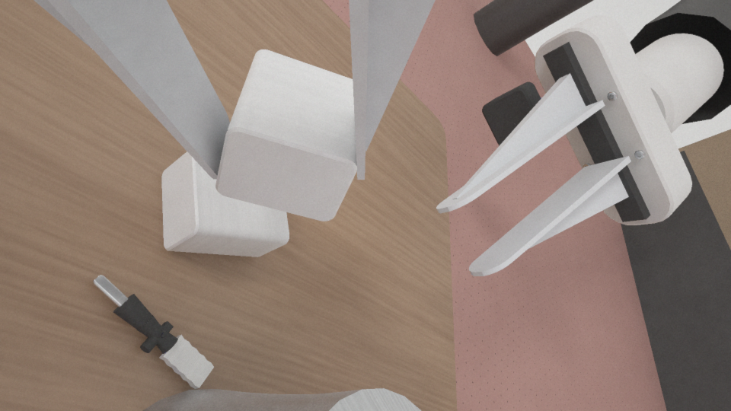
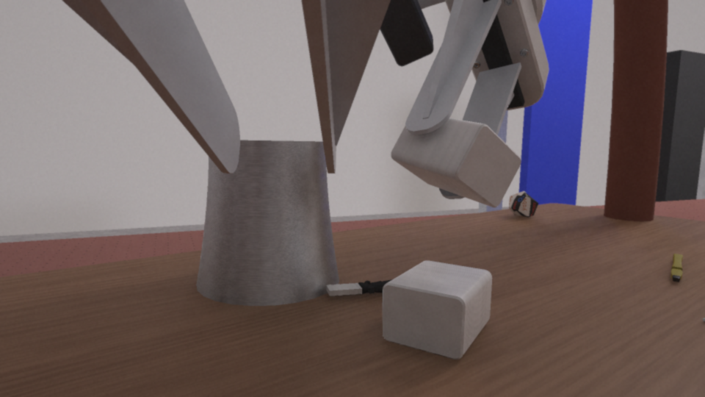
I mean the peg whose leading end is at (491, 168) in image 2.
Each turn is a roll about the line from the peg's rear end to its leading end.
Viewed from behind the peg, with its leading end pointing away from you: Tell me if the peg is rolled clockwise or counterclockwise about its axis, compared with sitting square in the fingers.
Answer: Clockwise

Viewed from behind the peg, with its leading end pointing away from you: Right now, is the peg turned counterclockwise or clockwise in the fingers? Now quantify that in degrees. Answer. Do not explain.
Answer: 21.1° clockwise

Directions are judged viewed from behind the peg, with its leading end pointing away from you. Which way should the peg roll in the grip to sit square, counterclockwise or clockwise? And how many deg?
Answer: 21.1° counterclockwise

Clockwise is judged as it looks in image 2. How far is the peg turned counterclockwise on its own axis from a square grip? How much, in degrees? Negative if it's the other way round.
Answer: 21.1
